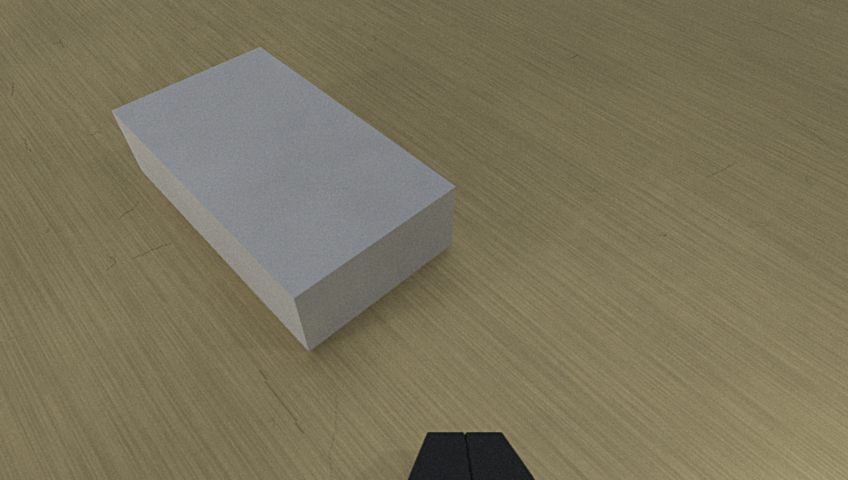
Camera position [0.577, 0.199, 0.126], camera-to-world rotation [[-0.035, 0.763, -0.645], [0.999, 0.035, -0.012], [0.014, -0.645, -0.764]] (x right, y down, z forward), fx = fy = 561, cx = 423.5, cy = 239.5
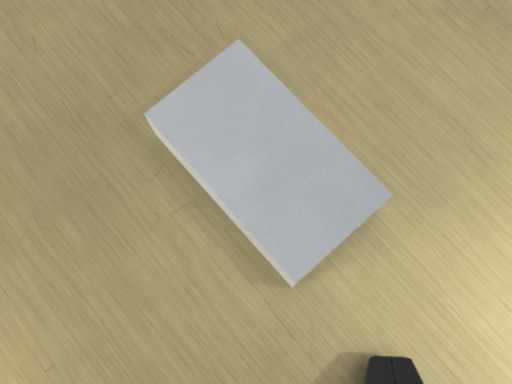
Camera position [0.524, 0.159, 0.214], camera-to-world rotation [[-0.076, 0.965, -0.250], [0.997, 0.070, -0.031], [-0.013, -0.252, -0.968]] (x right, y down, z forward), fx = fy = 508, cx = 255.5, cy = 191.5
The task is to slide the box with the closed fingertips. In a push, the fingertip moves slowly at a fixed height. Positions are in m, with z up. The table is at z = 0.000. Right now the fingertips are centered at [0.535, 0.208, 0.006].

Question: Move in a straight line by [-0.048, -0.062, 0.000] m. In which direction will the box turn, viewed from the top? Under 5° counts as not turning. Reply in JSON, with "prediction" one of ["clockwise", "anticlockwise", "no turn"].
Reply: {"prediction": "clockwise"}

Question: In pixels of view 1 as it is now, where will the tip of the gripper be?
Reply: [227, 265]

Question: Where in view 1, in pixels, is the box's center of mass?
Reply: [281, 177]

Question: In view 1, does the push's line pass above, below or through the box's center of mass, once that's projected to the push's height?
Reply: Below it

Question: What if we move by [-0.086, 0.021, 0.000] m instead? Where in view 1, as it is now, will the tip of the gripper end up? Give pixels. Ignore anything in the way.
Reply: [528, 176]

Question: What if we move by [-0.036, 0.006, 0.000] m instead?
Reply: [484, 312]

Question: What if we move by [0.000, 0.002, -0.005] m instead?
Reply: [471, 465]

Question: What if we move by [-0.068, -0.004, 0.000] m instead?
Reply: [448, 218]

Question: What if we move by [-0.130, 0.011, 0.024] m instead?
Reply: [497, 28]
